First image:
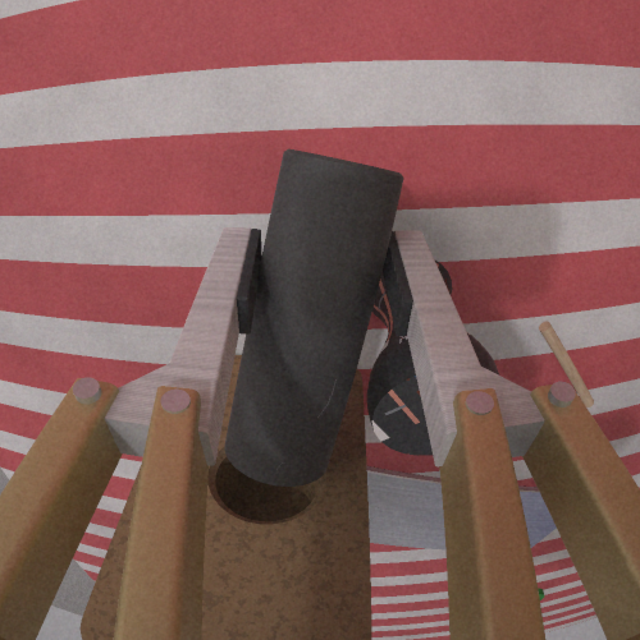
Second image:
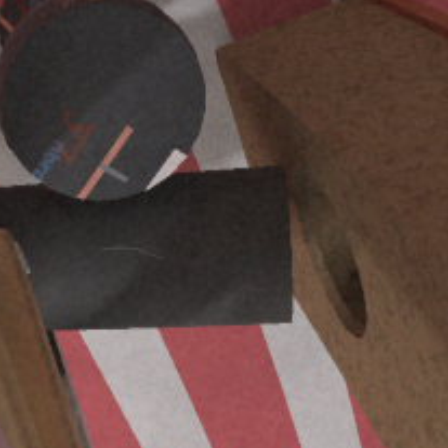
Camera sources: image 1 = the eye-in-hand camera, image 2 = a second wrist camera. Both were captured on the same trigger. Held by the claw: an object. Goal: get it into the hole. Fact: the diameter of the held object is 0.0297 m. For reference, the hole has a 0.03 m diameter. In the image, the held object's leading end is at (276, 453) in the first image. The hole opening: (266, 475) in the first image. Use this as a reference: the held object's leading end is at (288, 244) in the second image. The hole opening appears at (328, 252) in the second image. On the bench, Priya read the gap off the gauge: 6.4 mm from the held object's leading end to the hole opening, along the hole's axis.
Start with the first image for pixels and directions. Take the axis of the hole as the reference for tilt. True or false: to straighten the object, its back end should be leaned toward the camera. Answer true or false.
true
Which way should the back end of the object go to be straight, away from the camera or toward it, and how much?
Toward the camera, 15.7 degrees.
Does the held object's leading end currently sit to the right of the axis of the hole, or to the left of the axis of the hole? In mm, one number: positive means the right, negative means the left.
3.1
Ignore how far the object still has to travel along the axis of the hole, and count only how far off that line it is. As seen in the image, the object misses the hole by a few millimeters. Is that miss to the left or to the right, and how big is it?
To the right, 3.1 mm
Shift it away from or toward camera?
Toward
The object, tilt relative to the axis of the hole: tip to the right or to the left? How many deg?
12.4° left
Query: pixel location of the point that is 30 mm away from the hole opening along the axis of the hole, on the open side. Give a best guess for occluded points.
(263, 408)
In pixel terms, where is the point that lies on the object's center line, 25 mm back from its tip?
(294, 380)
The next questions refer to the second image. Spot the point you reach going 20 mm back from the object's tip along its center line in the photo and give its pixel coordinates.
(185, 249)
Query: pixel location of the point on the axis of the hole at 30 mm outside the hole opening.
(181, 310)
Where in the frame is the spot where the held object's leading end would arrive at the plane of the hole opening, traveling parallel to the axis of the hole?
(318, 231)
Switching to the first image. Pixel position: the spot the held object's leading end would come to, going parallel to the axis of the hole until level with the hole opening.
(277, 465)
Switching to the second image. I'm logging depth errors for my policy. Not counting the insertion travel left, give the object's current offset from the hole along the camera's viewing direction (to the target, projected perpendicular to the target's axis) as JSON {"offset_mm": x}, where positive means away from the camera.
{"offset_mm": 1.7}
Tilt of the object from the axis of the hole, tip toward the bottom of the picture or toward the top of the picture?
Down
